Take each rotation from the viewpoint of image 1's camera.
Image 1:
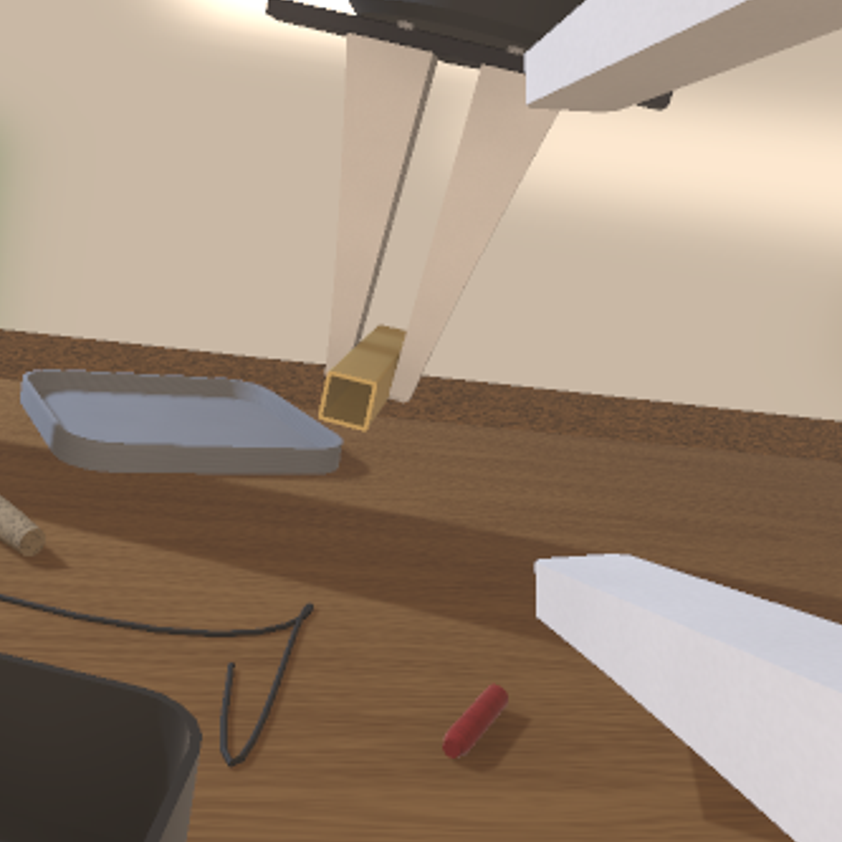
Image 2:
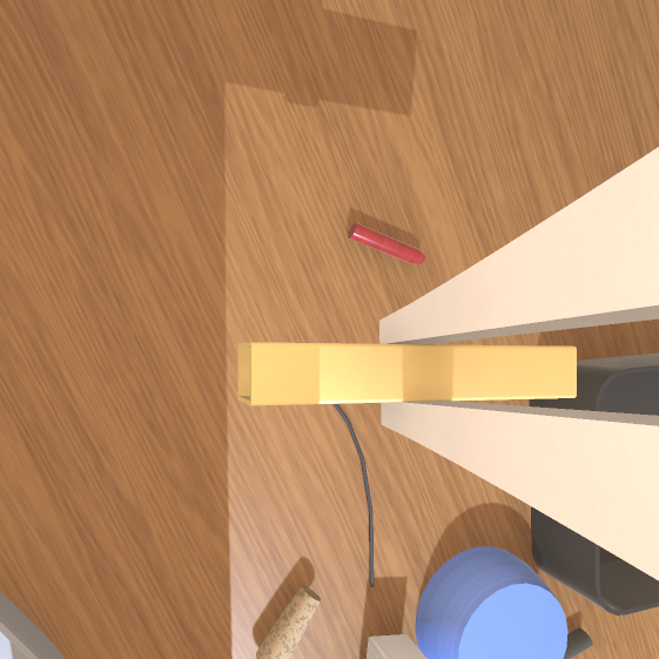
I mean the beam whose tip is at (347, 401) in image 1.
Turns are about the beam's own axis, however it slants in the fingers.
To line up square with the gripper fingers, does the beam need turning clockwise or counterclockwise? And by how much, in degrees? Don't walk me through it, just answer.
3° clockwise
